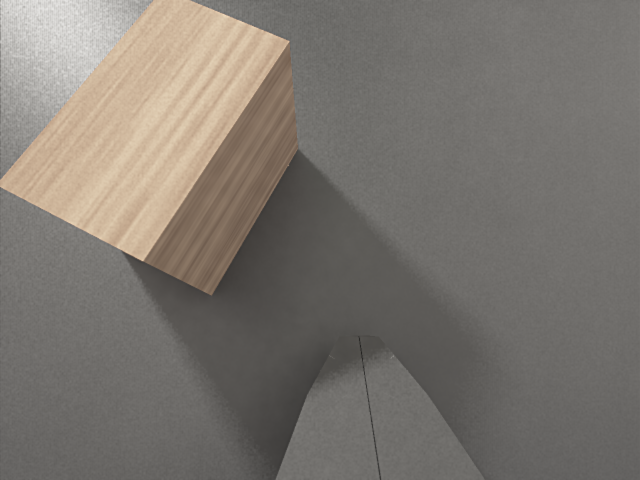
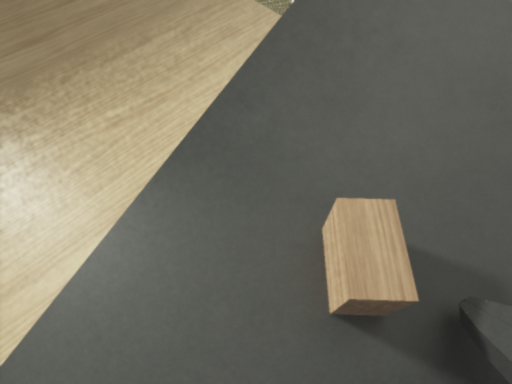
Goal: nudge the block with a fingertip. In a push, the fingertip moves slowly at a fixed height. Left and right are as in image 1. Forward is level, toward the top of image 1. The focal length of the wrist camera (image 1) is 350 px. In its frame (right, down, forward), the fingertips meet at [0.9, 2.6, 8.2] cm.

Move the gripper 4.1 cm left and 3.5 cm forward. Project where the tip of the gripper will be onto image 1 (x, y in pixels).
[195, 210]

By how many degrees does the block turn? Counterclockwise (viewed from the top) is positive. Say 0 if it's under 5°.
-28
